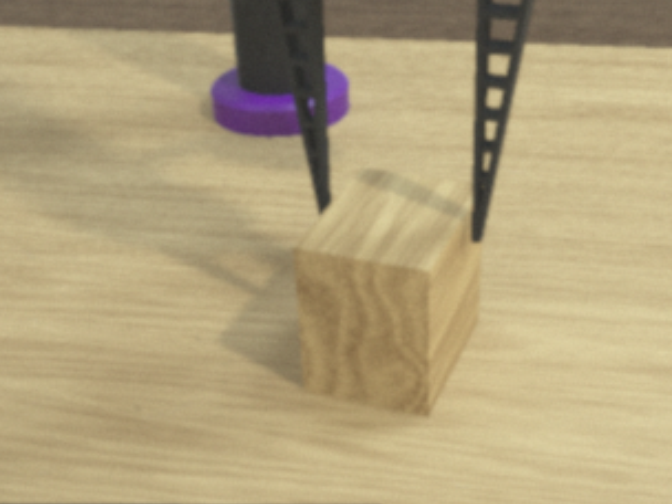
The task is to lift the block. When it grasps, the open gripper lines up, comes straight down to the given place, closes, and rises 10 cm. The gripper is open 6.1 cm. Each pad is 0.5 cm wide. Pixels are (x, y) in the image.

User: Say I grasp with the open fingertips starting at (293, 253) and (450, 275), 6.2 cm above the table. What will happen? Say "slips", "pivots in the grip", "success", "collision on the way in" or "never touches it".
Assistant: success
